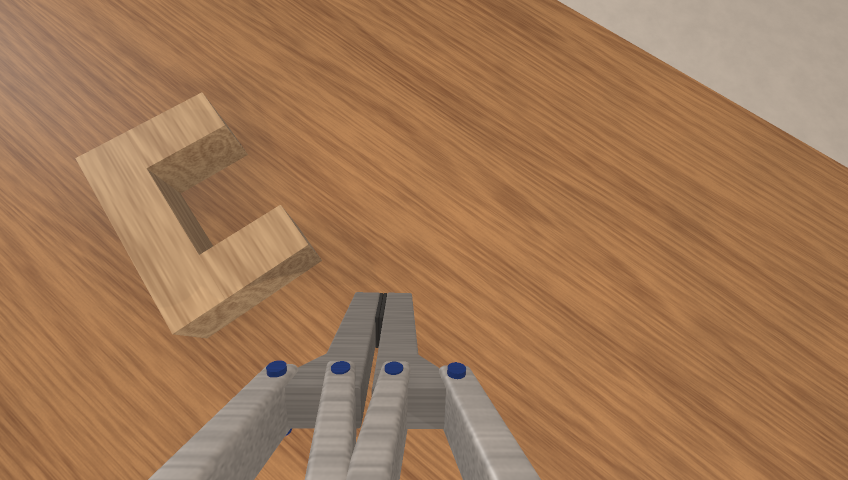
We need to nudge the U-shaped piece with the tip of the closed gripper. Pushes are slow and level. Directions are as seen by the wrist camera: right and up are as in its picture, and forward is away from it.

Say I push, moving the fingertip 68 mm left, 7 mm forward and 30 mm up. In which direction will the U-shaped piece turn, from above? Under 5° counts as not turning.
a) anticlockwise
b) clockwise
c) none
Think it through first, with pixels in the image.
The push goes from (383, 307) to (211, 226).
In the image, it goes mostly left.
The center of mass is at (193, 218). Projected to the push's height, it's at (188, 214).
The push's line passes through the center of mass.
Pushing left, through the center of mass, slides it with almost no turn.
Answer: c
